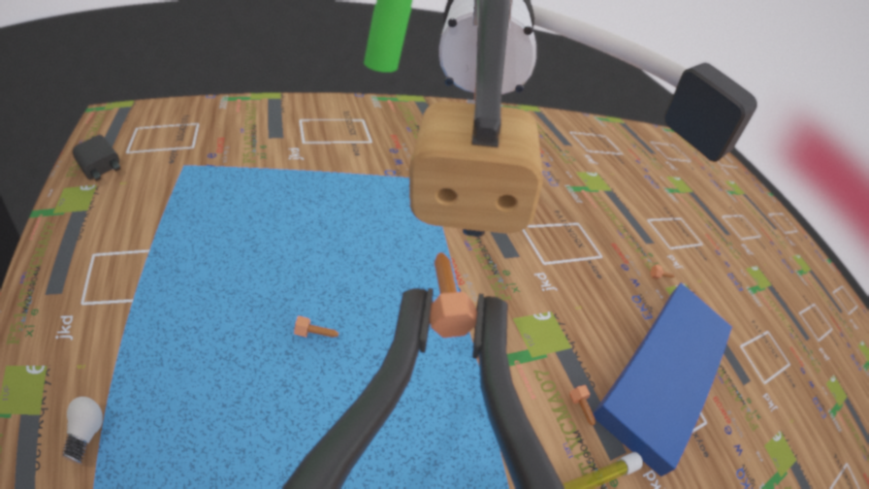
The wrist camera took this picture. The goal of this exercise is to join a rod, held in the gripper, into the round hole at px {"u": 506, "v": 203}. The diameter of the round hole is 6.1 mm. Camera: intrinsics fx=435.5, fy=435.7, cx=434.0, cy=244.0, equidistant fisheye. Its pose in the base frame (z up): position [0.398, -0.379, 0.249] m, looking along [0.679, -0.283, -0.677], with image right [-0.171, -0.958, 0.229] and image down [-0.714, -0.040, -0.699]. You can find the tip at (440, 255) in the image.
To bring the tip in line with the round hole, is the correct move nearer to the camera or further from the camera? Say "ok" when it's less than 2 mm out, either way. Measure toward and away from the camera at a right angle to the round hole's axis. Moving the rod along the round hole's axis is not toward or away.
Nearer
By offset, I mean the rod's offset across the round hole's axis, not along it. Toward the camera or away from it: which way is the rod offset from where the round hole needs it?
Away
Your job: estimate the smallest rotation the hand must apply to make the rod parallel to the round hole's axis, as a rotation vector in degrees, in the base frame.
[0, -6, -14]
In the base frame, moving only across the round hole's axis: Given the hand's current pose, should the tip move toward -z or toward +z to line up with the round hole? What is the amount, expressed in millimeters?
+z, 21.2 mm
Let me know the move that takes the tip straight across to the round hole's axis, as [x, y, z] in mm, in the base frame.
[-6.2, -14.2, 21.2]
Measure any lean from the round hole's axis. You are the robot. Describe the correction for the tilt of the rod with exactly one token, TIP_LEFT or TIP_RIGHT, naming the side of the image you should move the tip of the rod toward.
TIP_RIGHT
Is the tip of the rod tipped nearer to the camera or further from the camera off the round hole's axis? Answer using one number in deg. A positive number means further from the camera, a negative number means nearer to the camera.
3
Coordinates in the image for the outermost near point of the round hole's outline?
(507, 196)
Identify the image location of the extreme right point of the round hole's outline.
(516, 204)
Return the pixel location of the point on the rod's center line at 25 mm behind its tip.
(453, 316)
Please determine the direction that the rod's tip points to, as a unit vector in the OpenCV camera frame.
[-0.14, -0.70, 0.70]
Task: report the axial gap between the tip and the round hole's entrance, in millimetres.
8.9 mm
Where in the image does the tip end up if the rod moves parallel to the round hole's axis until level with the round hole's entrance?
(443, 235)
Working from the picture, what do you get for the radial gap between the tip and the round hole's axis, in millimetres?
26.3 mm
